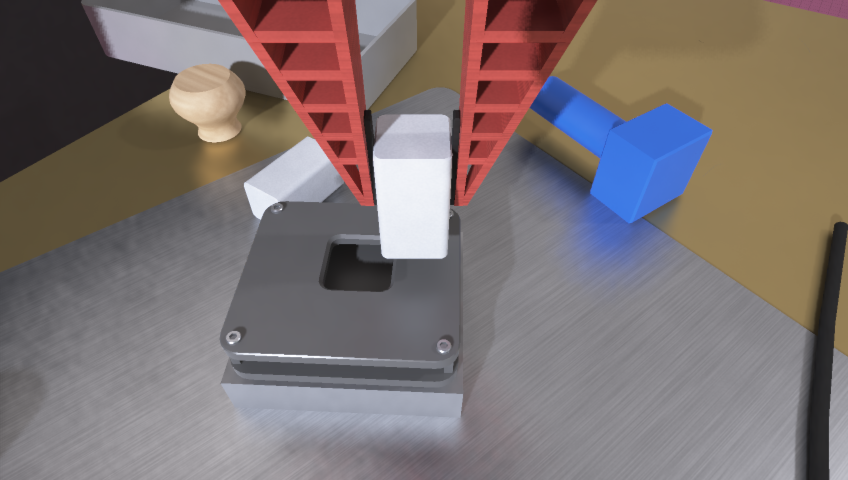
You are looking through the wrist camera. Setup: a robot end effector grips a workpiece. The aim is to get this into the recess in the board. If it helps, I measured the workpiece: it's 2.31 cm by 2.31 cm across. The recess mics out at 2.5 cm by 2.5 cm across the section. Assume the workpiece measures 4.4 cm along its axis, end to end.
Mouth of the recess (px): [359, 261]
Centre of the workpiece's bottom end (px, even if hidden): [414, 235]
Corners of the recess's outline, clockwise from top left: [331, 236], [395, 238], [389, 289], [320, 287]
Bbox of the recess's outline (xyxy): [320, 236, 395, 289]
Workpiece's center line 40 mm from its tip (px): [413, 146]
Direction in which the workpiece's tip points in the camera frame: [0.00, 0.67, 0.74]
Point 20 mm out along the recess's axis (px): [354, 224]
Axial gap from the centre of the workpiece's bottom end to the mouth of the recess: 11.6 mm
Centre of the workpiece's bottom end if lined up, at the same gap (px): [356, 240]
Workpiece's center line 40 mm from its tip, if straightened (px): [413, 146]
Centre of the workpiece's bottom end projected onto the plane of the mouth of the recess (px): [415, 256]
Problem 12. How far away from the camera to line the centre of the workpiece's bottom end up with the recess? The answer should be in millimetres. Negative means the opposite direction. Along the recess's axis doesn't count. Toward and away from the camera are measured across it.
-0.4
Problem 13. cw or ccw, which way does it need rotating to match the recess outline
cw
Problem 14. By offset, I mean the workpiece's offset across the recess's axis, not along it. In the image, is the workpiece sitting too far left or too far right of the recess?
Right
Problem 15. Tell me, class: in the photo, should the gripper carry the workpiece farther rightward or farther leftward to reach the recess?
It should carry it farther leftward.
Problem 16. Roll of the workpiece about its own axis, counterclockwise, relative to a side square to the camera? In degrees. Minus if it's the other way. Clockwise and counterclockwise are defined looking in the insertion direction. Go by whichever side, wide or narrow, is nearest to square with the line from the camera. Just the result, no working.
-1
